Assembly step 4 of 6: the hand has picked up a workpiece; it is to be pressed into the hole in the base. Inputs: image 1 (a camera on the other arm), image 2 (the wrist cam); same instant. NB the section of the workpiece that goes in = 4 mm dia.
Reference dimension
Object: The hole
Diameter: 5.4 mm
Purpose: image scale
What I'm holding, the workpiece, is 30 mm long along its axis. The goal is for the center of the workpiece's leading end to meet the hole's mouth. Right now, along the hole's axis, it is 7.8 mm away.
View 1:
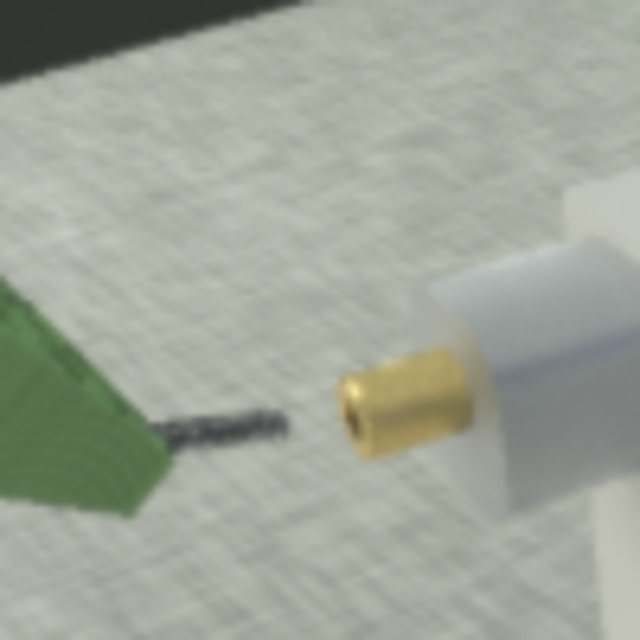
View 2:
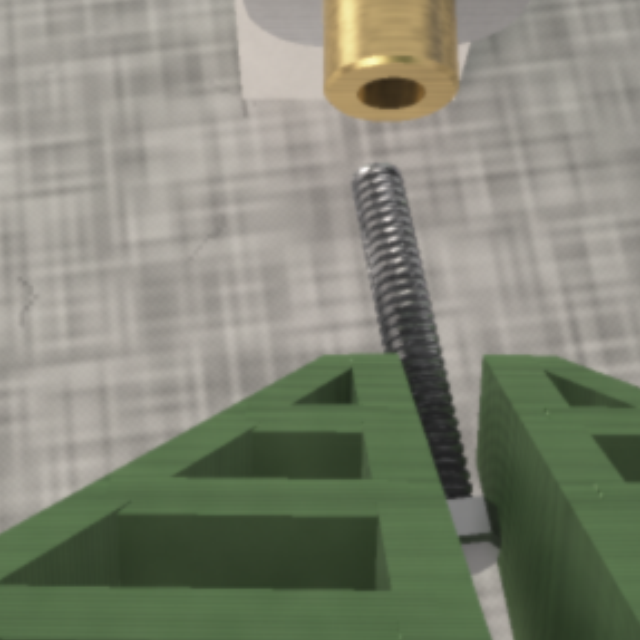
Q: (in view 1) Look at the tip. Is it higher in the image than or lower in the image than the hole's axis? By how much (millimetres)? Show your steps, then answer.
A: Tip at [283, 423], hole at [353, 420]
Gap along the axis ≈ 7.8 mm
Pushed straight in, it lands at [346, 404]
Its miss has a component of 17.5 px up in the image
Scale that way ≈ 8.56 px/mm
Offset = 17.5 / 8.56 = 2.0 mm
Answer: higher, 2.0 mm

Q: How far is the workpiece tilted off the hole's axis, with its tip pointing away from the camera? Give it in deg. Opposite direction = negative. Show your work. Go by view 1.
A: If it were straight, the workpiece would be seen about 76° from end-on
It's seen about 63° from end-on
Its back end leans 76 - 63 = 13° toward the camera, so its tip points away from the camera
Answer: 13

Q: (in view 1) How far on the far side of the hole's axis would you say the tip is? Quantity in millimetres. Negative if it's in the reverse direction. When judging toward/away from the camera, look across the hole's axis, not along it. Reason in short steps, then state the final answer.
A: View 1: tip at [283, 423], hole at [353, 420]
View 2: tip at [375, 177], hole at [391, 93]
Let g be the gap along the axis, d the offset away from view 1's camera, and s the offset downward in view 1
s ≈ -2.0 mm
In view 1 it looks 7.7 mm out along the axis: 0.96 g + 0.27 d = 7.7
In view 2 it looks -1.3 mm across the axis (right is positive): -0.91 d + 0.42 s = -1.3
Solving: g = 7.9 mm, d = 0.5 mm
Answer: 0.5

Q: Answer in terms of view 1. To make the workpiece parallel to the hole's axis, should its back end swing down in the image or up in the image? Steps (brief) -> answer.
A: Tip at [283, 423]
10 mm back along its center line: [204, 433]
If it were straight, that would be at [200, 449]
The difference has a component of 13.9 px up in the image
At about 8.87 px/mm, that's 13.9 / 8.87 = 1.6 mm
Its back end leans asin(1.6 / 10) = 9° that way, so its tip points down in the image
Answer: down
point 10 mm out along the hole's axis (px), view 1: [272, 445]
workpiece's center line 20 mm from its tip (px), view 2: [426, 415]
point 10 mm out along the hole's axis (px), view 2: [394, 212]
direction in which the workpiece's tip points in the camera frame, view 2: [-0.11, -0.81, 0.58]
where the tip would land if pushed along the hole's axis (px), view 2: [373, 84]

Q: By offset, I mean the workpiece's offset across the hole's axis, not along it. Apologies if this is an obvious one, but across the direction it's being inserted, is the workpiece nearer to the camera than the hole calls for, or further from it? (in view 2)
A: nearer

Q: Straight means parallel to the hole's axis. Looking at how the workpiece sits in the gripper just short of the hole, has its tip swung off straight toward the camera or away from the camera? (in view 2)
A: Its tip has swung 14° away from the camera.

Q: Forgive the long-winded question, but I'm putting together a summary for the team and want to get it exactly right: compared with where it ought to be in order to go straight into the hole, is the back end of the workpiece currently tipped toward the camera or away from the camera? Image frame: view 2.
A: Toward
